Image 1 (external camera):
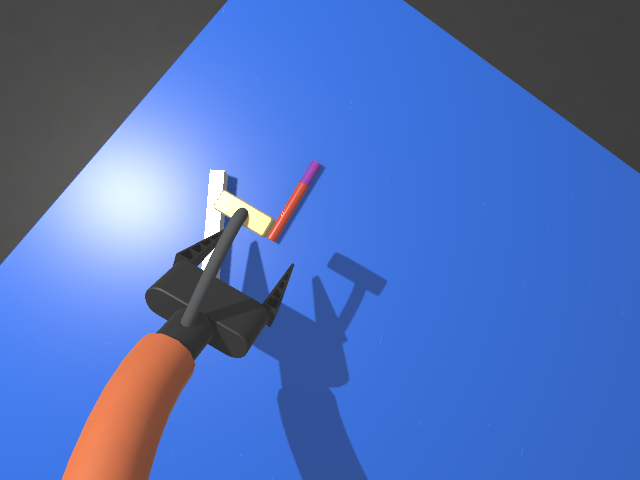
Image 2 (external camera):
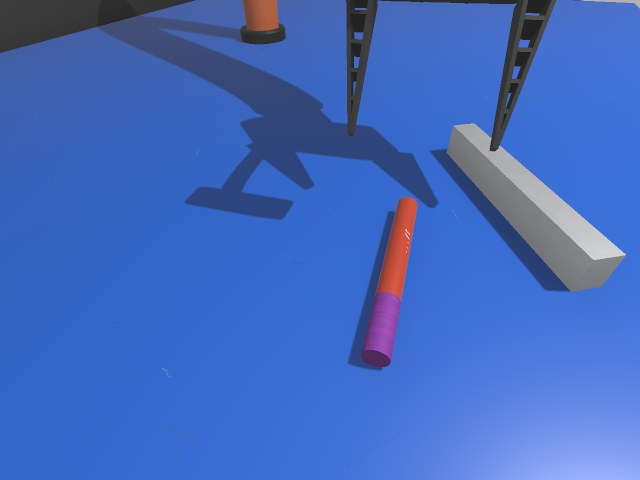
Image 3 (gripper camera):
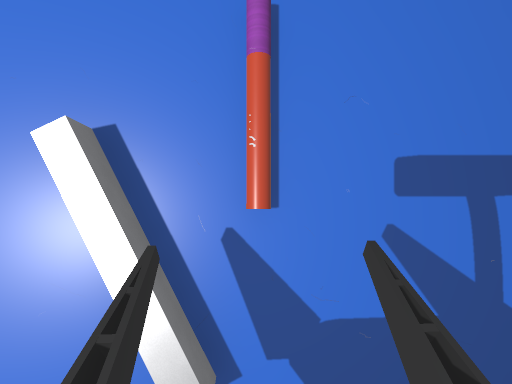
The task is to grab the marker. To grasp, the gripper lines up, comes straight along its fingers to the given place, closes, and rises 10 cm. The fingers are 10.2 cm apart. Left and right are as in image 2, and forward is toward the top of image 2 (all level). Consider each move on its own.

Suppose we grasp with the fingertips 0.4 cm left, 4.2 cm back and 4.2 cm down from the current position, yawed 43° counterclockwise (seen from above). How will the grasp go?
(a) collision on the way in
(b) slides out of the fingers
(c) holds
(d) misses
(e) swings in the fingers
b

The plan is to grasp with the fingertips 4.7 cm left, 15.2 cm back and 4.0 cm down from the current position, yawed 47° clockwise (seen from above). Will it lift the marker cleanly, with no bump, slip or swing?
No.

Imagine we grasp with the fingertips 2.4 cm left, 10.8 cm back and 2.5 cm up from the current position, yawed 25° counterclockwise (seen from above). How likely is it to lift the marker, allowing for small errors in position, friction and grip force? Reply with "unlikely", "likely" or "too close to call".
unlikely

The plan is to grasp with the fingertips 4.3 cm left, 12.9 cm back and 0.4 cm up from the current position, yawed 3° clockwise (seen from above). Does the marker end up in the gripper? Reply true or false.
false

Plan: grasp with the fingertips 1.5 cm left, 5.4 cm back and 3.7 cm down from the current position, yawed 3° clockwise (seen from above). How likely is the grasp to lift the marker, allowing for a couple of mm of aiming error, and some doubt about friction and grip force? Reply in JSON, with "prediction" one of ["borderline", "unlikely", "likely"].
{"prediction": "borderline"}

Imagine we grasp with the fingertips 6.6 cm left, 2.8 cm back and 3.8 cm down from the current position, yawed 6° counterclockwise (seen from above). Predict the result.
A finger hits the marker on the way in.

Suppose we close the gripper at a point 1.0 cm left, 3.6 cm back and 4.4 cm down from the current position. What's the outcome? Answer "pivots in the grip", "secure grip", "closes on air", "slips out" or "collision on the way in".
secure grip

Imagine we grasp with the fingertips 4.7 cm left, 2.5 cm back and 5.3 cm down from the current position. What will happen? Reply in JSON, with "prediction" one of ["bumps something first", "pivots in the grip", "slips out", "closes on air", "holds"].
{"prediction": "bumps something first"}

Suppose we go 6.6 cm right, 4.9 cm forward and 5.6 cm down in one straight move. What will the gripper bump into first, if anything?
The solid steel bar
